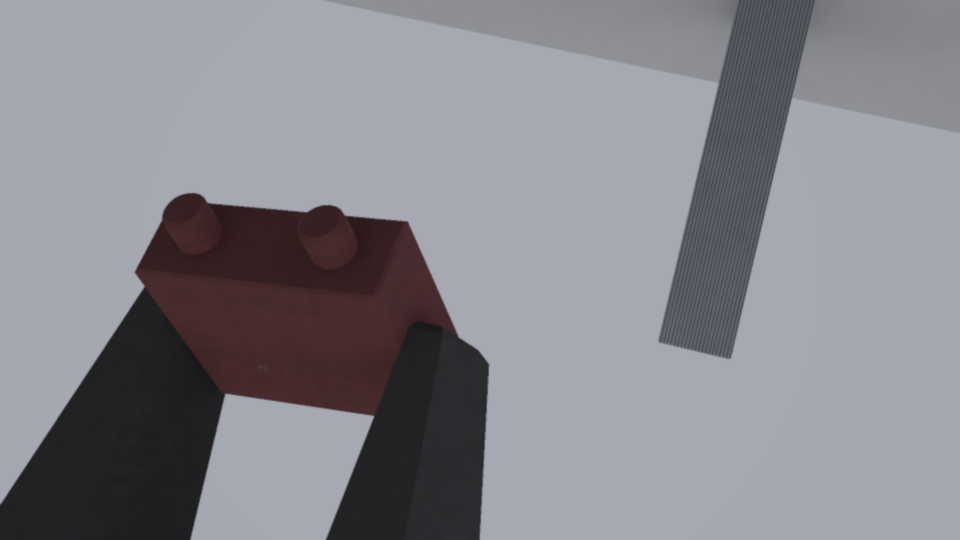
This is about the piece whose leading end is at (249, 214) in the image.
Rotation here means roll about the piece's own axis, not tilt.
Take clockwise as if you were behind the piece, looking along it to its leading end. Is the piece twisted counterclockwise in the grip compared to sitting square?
No

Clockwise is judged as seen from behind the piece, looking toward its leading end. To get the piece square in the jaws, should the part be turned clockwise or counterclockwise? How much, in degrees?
Counterclockwise, 6 degrees

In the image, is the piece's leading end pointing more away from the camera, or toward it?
Toward
